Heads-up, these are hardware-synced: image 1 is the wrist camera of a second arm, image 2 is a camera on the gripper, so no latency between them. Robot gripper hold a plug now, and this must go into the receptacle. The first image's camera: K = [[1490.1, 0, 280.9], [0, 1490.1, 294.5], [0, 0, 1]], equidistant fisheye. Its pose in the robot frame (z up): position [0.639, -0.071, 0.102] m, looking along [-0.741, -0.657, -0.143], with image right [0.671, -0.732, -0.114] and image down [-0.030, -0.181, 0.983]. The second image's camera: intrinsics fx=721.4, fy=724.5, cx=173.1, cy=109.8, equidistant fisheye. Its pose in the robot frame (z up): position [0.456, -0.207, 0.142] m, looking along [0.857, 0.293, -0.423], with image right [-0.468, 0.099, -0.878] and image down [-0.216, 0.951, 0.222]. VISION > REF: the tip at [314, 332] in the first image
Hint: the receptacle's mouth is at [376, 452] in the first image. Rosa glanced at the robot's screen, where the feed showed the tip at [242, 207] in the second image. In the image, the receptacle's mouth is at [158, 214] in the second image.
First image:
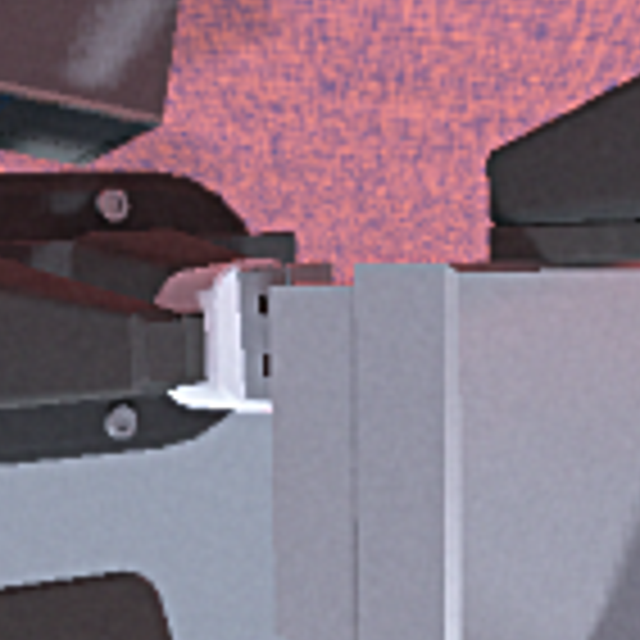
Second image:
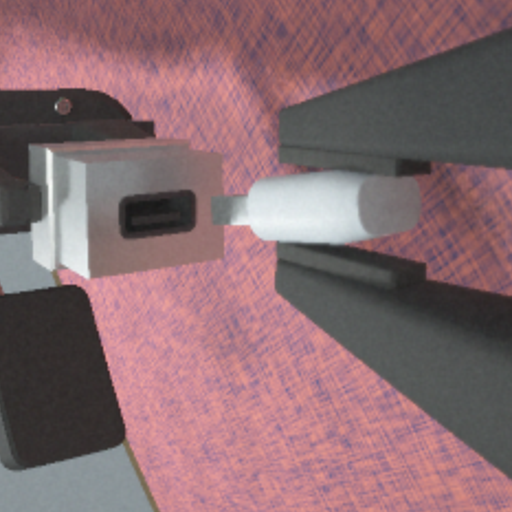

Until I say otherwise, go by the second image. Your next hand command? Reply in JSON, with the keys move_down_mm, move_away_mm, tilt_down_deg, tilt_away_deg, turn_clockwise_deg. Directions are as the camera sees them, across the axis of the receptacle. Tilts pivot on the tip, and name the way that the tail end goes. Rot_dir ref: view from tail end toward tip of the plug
{"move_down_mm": 4.6, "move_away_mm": -8.0, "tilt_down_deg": 7, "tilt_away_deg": 6, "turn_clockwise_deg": -2}
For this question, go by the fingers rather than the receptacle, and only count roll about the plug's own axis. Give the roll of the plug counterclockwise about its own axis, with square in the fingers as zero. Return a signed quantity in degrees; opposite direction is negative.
0
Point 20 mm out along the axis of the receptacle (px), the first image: [249, 430]
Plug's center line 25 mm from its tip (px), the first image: [214, 337]
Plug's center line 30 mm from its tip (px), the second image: [366, 204]
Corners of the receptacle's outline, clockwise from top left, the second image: [125, 202], [190, 195], [190, 225], [125, 233]
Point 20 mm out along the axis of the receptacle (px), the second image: [225, 234]
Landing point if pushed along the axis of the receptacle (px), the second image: [203, 198]
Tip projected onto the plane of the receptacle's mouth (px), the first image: [394, 336]
